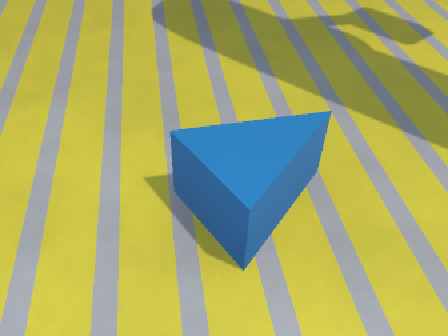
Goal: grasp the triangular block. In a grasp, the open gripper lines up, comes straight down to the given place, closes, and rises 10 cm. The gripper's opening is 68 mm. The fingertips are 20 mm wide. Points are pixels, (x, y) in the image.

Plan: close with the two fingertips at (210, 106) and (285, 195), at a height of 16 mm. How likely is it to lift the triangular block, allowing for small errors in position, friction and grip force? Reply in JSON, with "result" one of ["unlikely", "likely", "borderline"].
{"result": "unlikely"}
